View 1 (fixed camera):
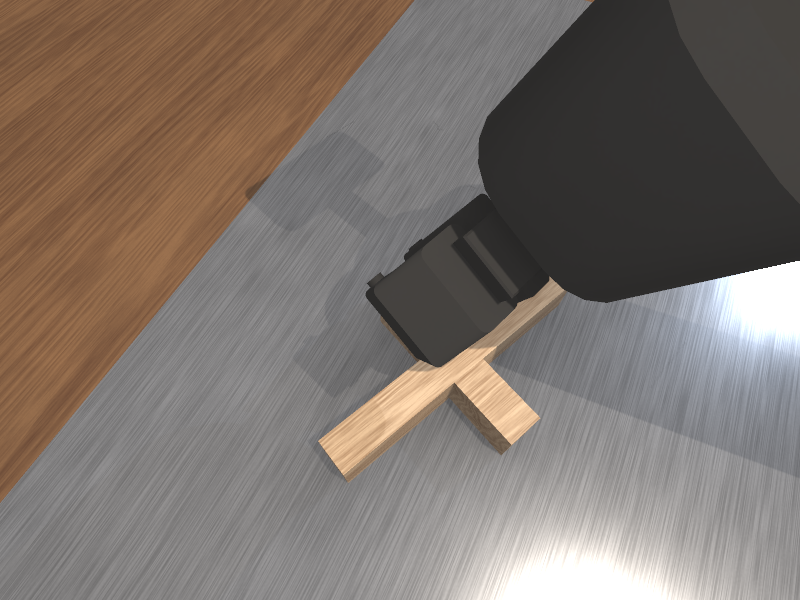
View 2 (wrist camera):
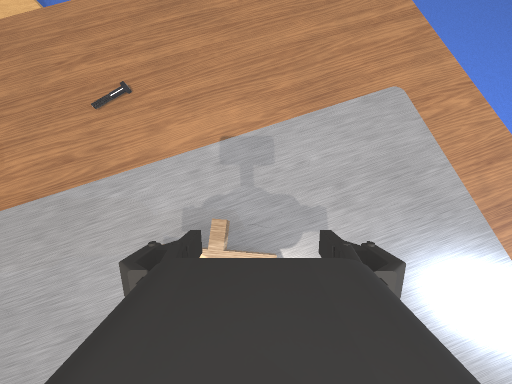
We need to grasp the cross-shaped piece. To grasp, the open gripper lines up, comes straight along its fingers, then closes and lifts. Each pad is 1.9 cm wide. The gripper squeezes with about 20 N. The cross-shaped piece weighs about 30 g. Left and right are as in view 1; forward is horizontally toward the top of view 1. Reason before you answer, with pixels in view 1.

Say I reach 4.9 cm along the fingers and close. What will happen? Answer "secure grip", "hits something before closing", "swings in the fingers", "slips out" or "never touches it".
Open fingertips: [384, 307] and [521, 190]
Their height above the table: 1.1 cm
Way in: a finger hits the cross-shaped piece at [402, 326].
Answer: hits something before closing
